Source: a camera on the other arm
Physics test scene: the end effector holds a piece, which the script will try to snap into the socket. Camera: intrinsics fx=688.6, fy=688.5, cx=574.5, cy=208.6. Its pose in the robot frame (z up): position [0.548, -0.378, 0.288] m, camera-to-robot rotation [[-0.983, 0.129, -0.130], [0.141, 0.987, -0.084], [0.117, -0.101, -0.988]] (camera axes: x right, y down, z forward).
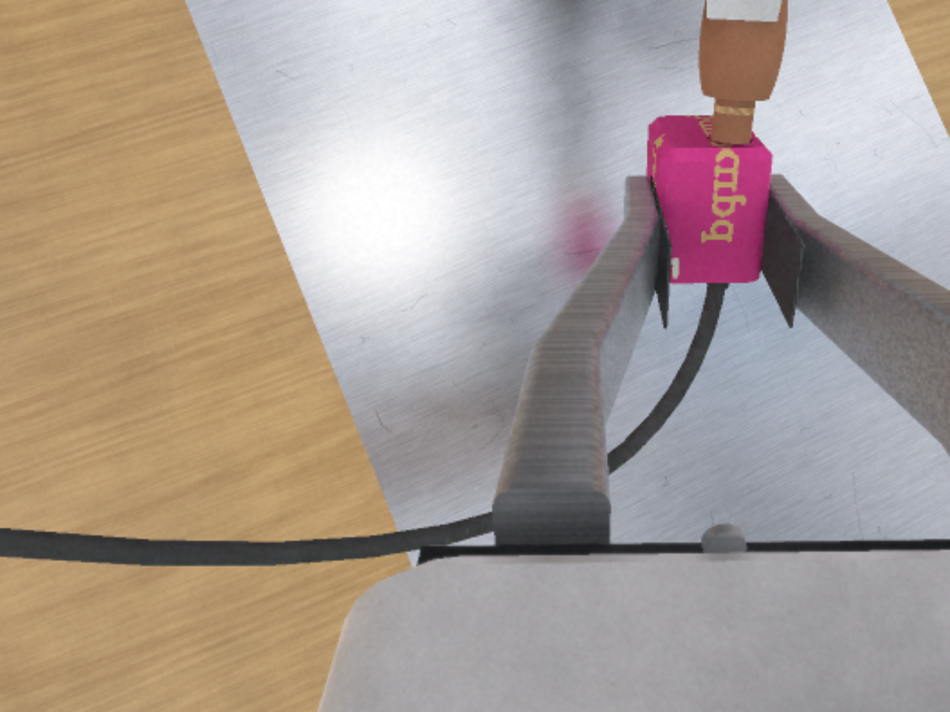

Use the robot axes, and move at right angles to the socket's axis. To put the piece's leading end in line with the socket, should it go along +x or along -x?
-x

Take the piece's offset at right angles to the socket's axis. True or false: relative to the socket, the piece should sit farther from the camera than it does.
True

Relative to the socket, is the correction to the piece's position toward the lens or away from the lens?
Away from the lens

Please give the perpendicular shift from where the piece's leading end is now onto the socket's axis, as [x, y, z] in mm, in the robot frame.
[-1.2, -1.5, -3.0]

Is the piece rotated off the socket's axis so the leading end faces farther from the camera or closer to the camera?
Closer

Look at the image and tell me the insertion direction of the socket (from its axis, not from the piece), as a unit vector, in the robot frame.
[0.06, 0.88, -0.48]

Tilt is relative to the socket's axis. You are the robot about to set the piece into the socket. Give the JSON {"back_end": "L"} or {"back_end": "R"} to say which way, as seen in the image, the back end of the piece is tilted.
{"back_end": "R"}
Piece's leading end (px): (730, 140)
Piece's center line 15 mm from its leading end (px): (737, 75)
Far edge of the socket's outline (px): (730, 132)
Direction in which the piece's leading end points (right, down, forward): [-0.05, 0.96, 0.29]
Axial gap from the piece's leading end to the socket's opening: 0.6 mm
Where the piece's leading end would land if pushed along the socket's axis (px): (730, 142)
